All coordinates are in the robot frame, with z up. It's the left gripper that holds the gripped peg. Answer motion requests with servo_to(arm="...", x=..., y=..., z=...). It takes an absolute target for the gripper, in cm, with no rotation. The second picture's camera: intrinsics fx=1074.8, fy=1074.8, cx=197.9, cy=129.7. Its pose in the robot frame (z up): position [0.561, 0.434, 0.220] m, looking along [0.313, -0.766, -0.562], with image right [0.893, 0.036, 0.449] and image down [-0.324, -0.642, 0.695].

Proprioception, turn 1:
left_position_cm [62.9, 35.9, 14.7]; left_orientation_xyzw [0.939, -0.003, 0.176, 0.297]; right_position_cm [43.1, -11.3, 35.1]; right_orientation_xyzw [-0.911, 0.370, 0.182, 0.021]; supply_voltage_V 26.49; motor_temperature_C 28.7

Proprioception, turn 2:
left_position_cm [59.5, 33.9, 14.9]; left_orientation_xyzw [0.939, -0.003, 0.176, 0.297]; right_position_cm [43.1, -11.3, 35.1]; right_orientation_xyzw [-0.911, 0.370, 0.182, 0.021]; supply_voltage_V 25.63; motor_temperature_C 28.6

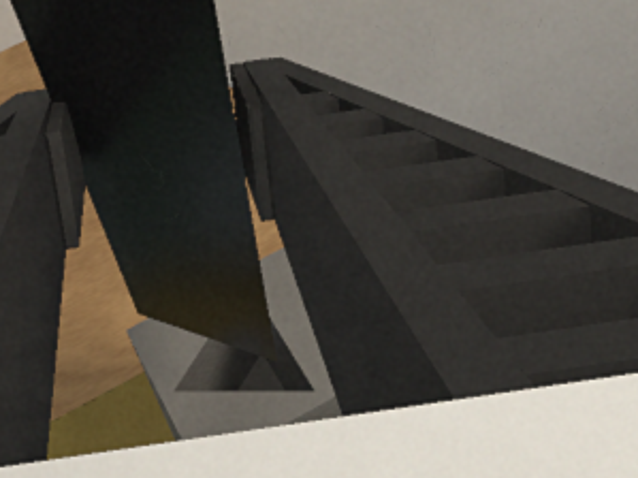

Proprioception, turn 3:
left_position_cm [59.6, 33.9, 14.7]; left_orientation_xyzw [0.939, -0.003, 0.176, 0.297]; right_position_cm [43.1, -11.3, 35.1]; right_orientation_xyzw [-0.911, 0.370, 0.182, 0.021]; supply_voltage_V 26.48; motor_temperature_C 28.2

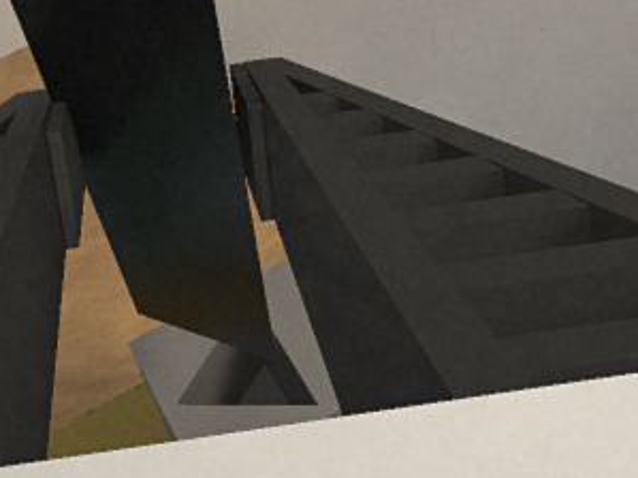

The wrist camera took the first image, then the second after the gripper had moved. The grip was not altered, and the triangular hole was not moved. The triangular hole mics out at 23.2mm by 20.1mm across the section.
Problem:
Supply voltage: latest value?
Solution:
26.48 V
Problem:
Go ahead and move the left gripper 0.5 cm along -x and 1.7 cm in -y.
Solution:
servo_to(arm="left", x=59.1, y=32.2, z=14.7)
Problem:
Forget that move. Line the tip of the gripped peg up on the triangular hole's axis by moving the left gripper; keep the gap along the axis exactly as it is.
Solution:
servo_to(arm="left", x=59.7, y=33.9, z=14.9)
